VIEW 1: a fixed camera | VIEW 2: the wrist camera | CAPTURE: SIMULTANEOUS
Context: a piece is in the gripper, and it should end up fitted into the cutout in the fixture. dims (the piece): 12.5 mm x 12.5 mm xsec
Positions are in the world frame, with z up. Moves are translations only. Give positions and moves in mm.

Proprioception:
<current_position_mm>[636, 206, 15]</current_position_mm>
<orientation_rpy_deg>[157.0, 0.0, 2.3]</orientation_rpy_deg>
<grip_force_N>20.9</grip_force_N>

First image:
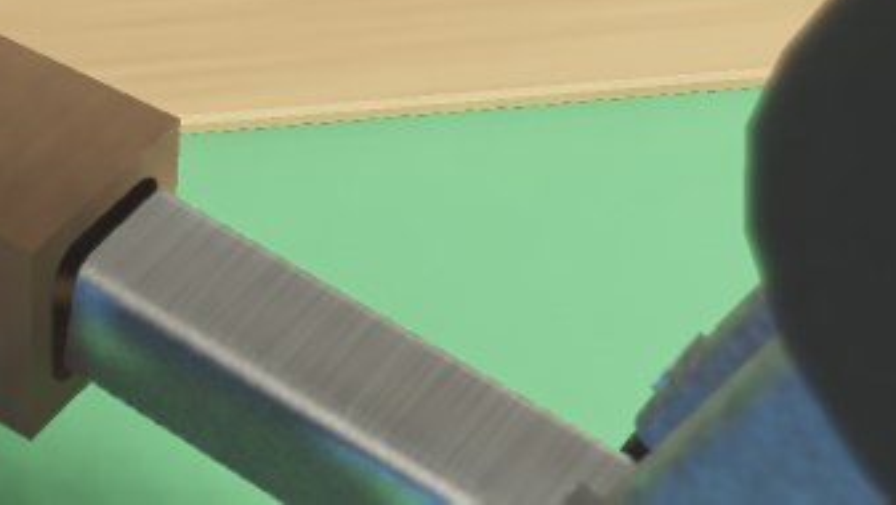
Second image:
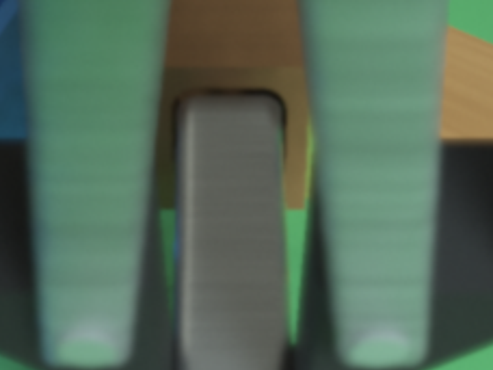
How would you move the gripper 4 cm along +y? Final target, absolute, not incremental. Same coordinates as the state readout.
[636, 246, 15]
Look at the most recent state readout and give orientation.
[157.0, 0.0, 2.3]
